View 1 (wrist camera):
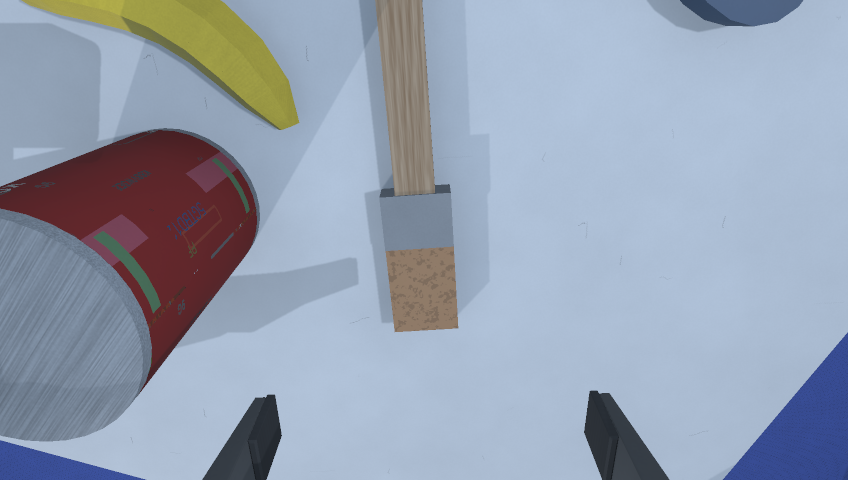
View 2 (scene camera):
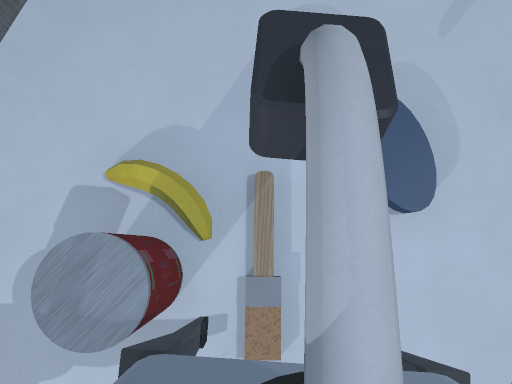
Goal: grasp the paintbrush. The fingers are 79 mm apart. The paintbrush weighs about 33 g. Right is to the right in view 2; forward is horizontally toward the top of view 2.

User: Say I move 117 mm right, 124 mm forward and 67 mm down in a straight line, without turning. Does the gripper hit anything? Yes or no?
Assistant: No
